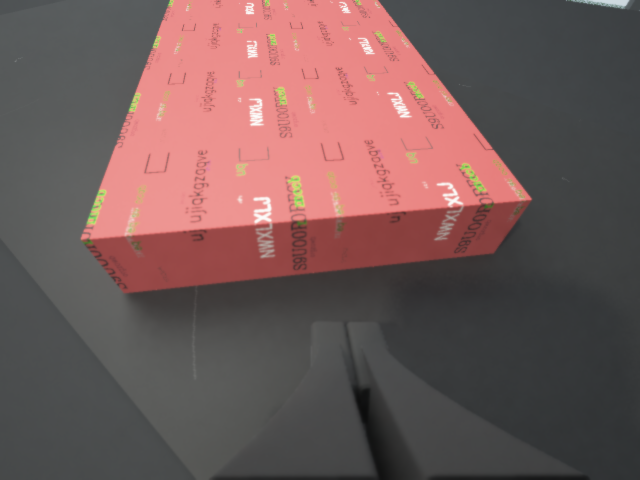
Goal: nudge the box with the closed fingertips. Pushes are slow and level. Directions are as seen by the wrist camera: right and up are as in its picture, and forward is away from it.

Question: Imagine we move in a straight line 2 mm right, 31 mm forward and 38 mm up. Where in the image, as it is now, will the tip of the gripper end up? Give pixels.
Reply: [345, 207]

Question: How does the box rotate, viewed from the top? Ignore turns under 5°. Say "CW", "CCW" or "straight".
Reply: straight

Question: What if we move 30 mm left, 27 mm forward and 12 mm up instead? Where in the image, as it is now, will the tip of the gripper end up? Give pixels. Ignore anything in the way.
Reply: [254, 279]

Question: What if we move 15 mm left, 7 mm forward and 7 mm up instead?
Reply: [290, 305]
